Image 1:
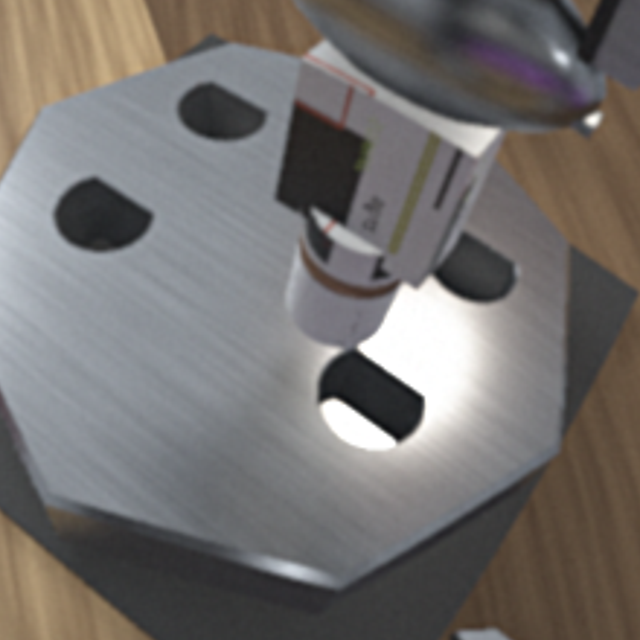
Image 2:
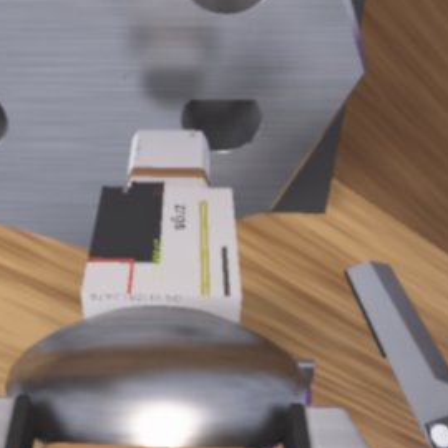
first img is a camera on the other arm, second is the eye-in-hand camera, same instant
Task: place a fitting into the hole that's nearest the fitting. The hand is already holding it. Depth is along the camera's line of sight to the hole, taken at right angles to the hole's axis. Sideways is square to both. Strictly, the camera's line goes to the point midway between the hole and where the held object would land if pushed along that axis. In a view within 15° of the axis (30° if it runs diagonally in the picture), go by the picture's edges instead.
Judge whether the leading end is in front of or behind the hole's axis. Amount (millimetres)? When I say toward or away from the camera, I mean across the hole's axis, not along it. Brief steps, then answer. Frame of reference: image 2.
Image 2: leading end at (170, 147), hole at (221, 120)
Image 1: leading end at (336, 307), hole at (372, 394)
Let g be the gap along the axis, d the offset away from image 2's camera, and s the offset to the right in image 2
s ≈ -13.2 mm
In image 2 it looks 5.4 mm out along the axis: 0.59 g + 0.8 d + 0.06 s = 5.4
In image 1 it looks 11.1 mm out along the axis: 0.5 g - 0.86 d - 0.12 s = 11.1
Solving: g = 14.3 mm, d = -2.8 mm
Answer: In front, 2.8 mm
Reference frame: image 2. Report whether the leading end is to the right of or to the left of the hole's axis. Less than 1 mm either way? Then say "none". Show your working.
Leading end at (170, 147), hole at (221, 120)
Gap along the axis ≈ 14.3 mm
Pushed straight in, it lands at (171, 113)
Its miss has a component of 49.9 px to the left
Scale that way ≈ 3.79 px/mm
Offset = 49.9 / 3.79 = 13.2 mm
Answer: Left
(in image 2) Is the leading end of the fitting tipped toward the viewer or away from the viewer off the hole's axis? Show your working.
Leading end at (170, 147)
50 mm back along its center line: (161, 315)
If it were straight, that would be at (163, 326)
The difference has a component of 10.4 px toward the viewer
At about 3.6 px/mm, that's 10.4 / 3.6 = 2.9 mm
Its tail end leans asin(2.9 / 50) = 3° that way, so its leading end points away from the viewer
Answer: Away
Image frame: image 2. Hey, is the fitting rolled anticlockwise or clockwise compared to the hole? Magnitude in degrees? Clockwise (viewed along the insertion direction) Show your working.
Across its leading end, its midline runs from (134, 146) to (206, 147)
Matched to the hole, that would run from (134, 146) to (206, 147)
So it's rolled about 0°
Answer: 0°
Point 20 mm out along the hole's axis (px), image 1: (398, 341)
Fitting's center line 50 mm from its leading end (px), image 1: (408, 89)
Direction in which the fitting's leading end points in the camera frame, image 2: [0.04, -0.51, 0.86]
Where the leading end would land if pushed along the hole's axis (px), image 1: (323, 347)
